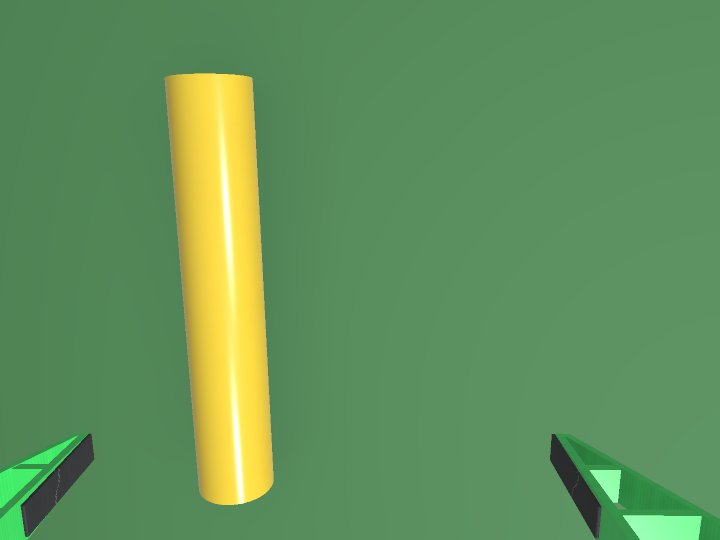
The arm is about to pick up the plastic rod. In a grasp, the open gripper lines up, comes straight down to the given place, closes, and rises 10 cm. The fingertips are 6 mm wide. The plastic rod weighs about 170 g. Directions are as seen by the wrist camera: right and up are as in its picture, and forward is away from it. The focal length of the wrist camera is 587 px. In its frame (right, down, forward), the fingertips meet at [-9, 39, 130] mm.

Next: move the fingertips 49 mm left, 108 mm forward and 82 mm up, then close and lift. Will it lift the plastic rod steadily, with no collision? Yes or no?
No

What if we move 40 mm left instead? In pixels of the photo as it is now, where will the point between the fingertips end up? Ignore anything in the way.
[141, 446]
